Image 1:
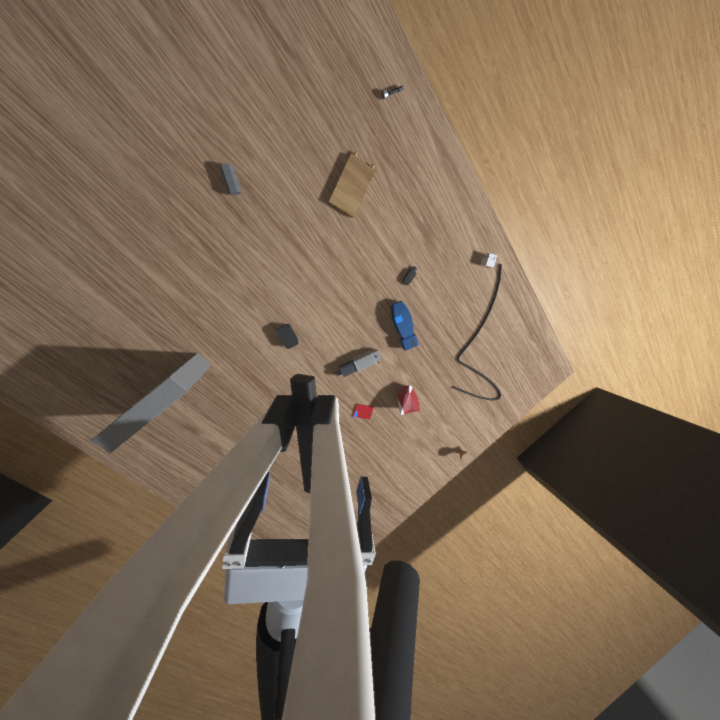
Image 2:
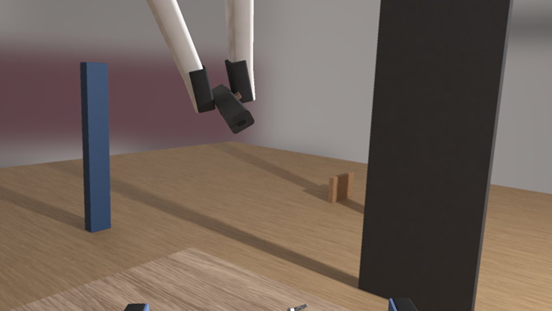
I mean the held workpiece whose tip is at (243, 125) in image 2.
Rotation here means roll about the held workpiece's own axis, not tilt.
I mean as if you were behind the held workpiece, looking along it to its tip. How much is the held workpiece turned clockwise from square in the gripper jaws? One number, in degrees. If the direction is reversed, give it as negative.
17
